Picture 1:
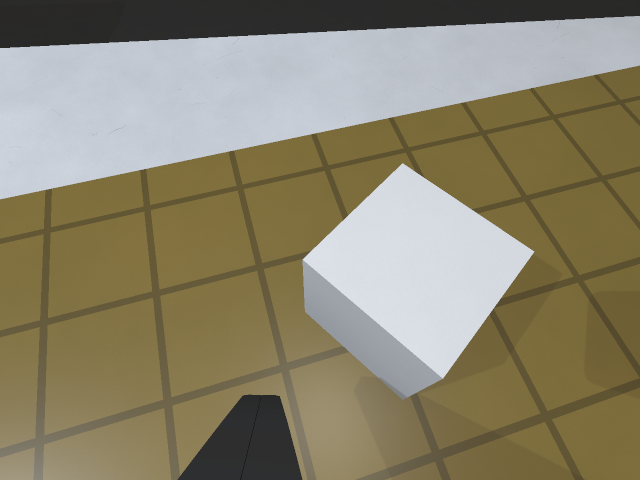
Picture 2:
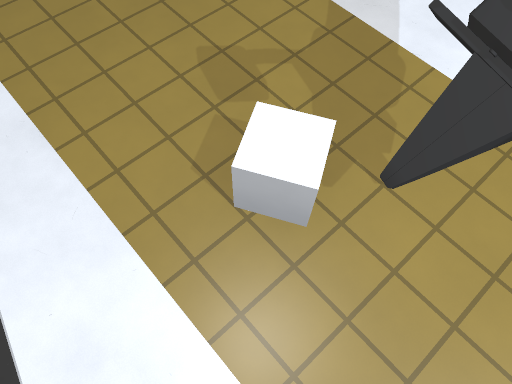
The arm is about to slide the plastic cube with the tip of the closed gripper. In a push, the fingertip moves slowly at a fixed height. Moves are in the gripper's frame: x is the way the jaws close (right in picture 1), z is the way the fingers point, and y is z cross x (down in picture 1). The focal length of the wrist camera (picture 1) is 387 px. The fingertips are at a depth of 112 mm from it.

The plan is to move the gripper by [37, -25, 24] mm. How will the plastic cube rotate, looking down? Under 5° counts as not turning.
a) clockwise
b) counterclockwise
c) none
c
